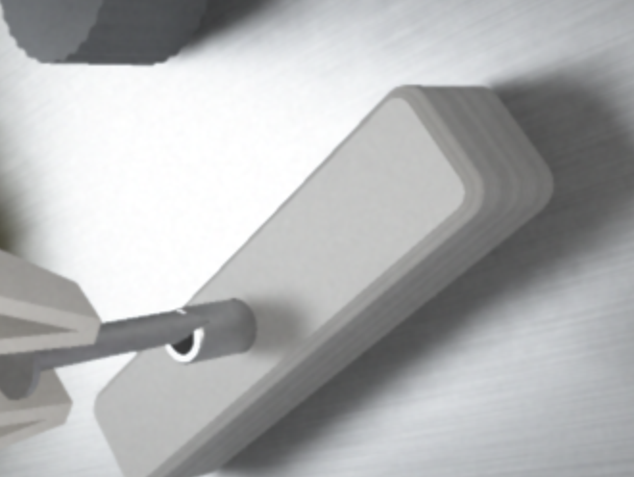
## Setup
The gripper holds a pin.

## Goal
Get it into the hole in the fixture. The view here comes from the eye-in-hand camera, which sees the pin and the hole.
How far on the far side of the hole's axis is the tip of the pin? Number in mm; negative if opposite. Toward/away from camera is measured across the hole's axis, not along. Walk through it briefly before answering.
Tip at (207, 320), hole at (181, 336)
Gap along the axis ≈ 3.3 mm
Pushed straight in, it lands at (226, 316)
Its miss has a component of 47.8 px closer to the camera
Scale that way ≈ 5.41 px/mm
Offset = 47.8 / 5.41 = 8.8 mm
Answer: -8.8
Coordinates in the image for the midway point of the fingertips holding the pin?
(71, 353)
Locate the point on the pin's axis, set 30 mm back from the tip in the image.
(16, 357)
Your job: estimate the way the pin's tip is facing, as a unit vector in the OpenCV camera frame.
[0.77, -0.15, 0.62]
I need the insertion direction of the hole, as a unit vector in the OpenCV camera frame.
[0.78, -0.14, 0.61]
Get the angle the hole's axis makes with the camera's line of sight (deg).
47°
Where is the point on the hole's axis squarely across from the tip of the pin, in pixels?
(162, 339)
